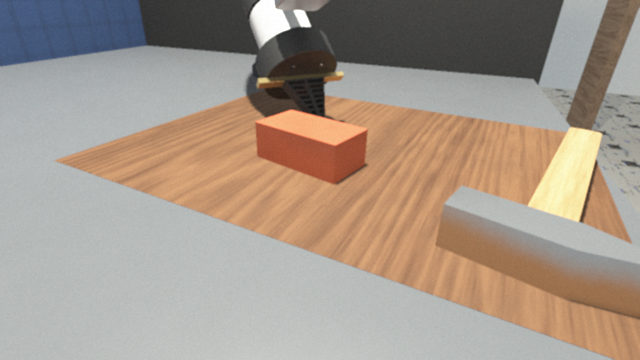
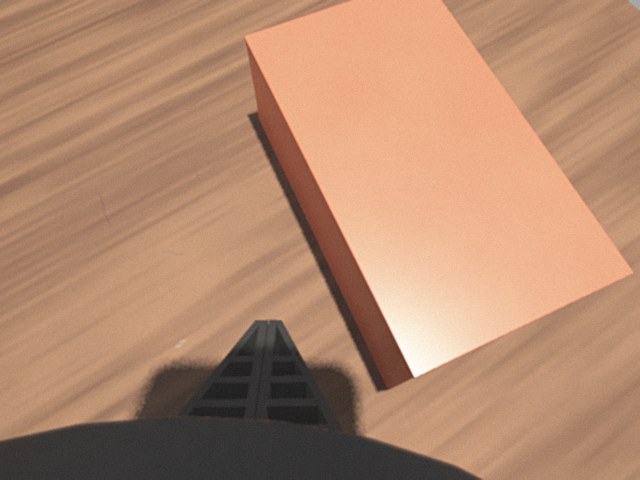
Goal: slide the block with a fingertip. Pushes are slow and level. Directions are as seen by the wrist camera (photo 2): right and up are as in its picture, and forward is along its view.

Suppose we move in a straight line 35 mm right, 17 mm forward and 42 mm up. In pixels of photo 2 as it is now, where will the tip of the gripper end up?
(408, 162)

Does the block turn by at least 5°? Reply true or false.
false

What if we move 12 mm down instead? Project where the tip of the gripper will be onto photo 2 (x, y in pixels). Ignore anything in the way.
(269, 385)

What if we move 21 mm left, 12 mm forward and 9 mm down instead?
(192, 359)

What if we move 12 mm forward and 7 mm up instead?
(274, 297)
